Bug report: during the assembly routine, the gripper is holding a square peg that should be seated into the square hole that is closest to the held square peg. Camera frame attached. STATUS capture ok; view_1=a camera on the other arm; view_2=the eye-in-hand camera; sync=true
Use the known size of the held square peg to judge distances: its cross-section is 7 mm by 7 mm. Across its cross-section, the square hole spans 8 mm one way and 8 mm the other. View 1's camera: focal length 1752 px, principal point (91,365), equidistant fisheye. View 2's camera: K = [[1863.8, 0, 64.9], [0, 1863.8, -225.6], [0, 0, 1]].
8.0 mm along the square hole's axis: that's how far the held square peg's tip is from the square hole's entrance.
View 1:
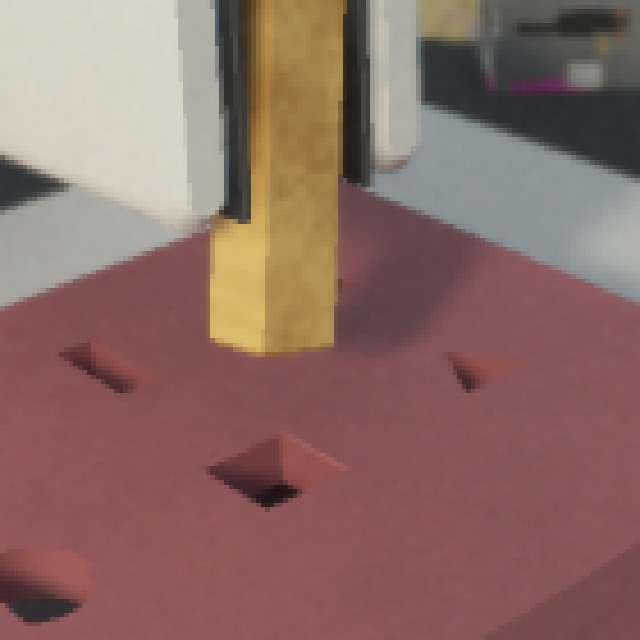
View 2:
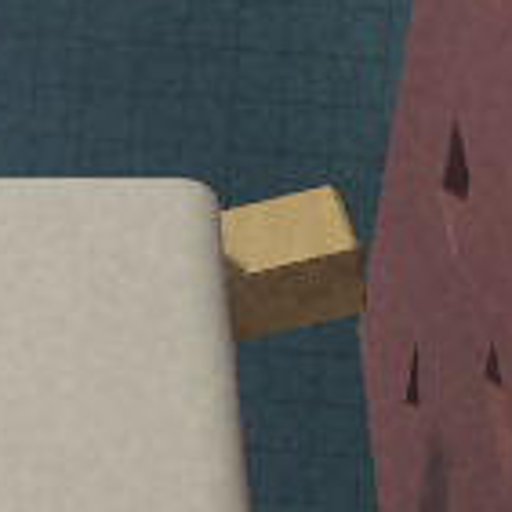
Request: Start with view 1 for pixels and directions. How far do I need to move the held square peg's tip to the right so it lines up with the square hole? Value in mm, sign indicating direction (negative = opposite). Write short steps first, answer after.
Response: Tip at (271,346), square hole at (274,468)
Gap along the axis ≈ 8.0 mm
Pushed straight in, it lands at (275,433)
Its miss has a component of 3.0 px to the right
Scale that way ≈ 12.35 px/mm
Offset = 3.0 / 12.35 = 0.2 mm
Answer: -0.2
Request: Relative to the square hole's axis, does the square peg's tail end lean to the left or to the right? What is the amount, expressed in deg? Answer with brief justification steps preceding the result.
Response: Tip at (271,346)
20 mm back along its center line: (278,96)
If it were straight, that would be at (257,112)
The difference has a component of 22.7 px to the right
At about 13.04 px/mm, that's 22.7 / 13.04 = 1.7 mm
Its tail end leans asin(1.7 / 20) = 5° that way, so its tip points to the left
Answer: Right, 5 degrees
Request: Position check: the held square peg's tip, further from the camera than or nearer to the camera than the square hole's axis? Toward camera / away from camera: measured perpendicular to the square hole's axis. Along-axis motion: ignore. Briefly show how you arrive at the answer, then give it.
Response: View 1: tip at (271,346), square hole at (274,468)
View 2: tip at (352,246), square hole at (454,184)
Let g be the gap along the axis, d the offset away from view 1's camera, and s the offset to the right in view 1
s ≈ 0.2 mm
In view 1 it looks 9.7 mm out along the axis: 0.85 g + 0.53 d = 9.7
In view 2 it looks 5.4 mm across the axis (down is positive): 0.98 d + 0.2 s = 5.4
Solving: g = 8.0 mm, d = 5.5 mm
Answer: Further
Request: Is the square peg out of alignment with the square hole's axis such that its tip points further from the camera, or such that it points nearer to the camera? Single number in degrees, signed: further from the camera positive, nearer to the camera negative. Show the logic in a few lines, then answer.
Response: If it were straight, the square peg would be seen about 62° from end-on
It's seen about 79° from end-on
Its tail end leans 79 - 62 = 17° further from the camera, so its tip points nearer to the camera
Answer: -17
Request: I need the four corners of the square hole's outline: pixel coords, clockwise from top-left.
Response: (203,467), (280,431), (345,469), (267,507)
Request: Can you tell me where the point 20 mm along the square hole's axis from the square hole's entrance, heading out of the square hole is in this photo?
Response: (261,239)
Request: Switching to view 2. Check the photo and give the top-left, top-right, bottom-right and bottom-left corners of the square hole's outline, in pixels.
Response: (454,112), (468,179), (453,257), (440,189)
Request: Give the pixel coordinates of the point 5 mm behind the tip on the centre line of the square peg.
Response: (291,261)
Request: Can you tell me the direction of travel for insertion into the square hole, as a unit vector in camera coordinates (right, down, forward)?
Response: [1.00, 0.07, -0.02]
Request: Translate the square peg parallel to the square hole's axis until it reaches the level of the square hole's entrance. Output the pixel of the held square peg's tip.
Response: (454,253)
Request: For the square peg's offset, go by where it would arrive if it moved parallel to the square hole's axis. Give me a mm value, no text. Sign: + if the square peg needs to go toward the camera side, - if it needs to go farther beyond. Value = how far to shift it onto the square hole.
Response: -0.7
